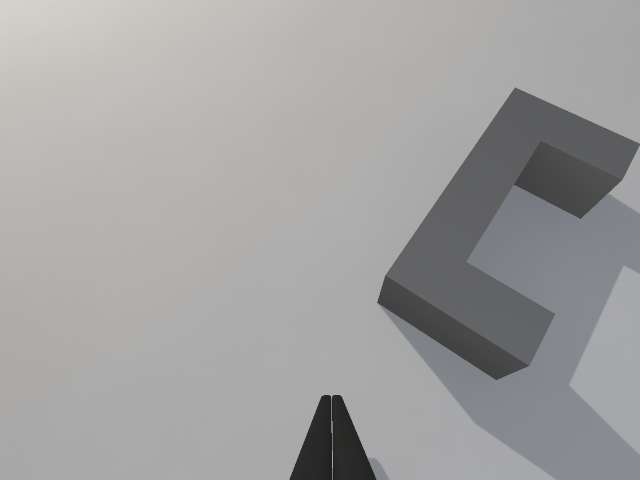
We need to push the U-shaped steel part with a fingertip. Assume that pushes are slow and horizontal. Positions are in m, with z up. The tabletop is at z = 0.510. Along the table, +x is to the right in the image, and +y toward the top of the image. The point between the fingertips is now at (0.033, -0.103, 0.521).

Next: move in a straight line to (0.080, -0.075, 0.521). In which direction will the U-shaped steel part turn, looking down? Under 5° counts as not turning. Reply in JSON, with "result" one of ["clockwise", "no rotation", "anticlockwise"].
{"result": "anticlockwise"}

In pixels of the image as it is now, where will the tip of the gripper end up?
(466, 315)

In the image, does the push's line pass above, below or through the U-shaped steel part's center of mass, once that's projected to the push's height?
Below it
